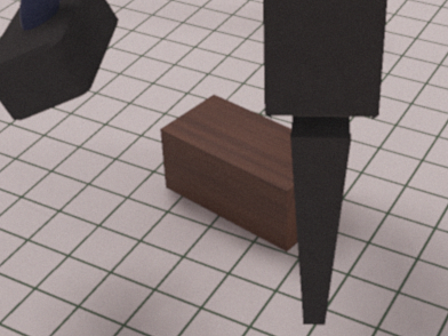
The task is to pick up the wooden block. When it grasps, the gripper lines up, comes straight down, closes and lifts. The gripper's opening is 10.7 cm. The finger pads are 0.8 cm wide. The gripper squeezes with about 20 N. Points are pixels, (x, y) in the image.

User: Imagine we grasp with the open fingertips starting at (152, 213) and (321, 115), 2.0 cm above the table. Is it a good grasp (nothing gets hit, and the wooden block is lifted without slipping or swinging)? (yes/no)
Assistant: yes
